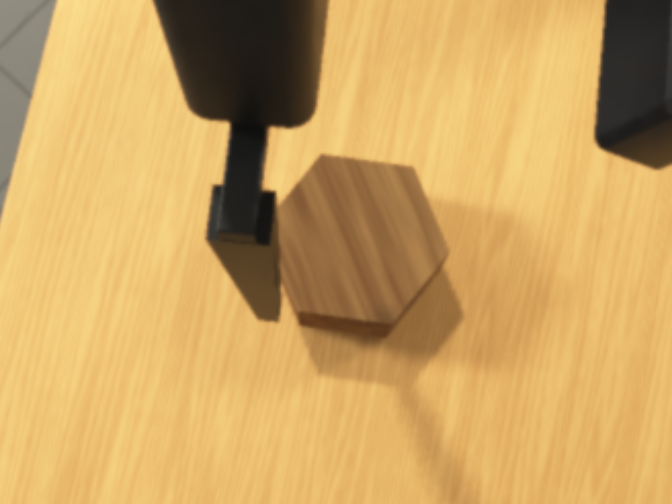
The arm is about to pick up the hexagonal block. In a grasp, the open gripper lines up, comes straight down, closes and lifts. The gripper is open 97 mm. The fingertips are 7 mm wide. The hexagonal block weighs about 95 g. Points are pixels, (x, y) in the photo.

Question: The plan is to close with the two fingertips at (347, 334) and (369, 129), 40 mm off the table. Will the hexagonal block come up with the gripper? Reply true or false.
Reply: false
